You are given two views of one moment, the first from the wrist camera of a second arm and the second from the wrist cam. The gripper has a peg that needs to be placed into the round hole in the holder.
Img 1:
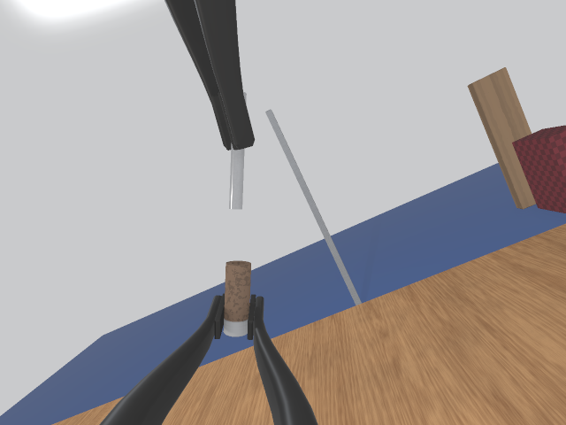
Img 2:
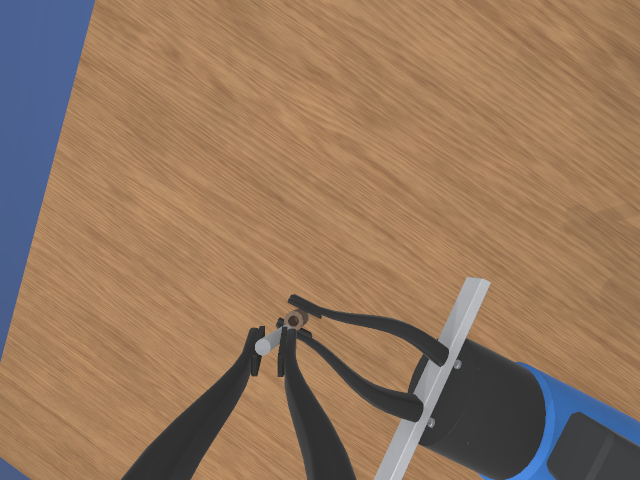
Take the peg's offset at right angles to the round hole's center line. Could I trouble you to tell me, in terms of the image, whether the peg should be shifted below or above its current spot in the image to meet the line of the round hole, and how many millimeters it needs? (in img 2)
Above, 2 mm

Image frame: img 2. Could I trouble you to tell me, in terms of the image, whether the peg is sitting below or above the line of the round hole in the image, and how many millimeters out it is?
Below, 2 mm
